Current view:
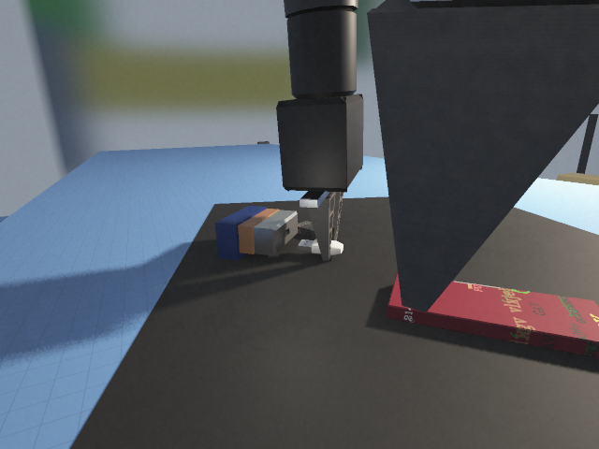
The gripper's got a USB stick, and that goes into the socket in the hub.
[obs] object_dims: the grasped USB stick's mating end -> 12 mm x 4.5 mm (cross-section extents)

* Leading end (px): (299, 244)
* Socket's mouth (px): (286, 232)
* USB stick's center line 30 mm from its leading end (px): (334, 248)
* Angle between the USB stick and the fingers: 91°
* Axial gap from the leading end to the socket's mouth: 11 mm
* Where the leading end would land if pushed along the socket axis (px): (287, 243)

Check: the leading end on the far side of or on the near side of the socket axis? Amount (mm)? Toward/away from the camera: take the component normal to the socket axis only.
Can't tell exactly from this view: somewhere between 1 mm to the near side and 10 mm to the far side. A closer look or another angle would help.

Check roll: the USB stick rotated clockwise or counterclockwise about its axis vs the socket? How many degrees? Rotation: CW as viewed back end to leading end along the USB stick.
Hard to tell from this view: probably between 14° clockwise and 19° counterclockwise. I'd look again from closer, or from another side.

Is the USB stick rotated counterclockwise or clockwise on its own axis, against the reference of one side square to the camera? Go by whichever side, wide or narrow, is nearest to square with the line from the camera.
Counterclockwise
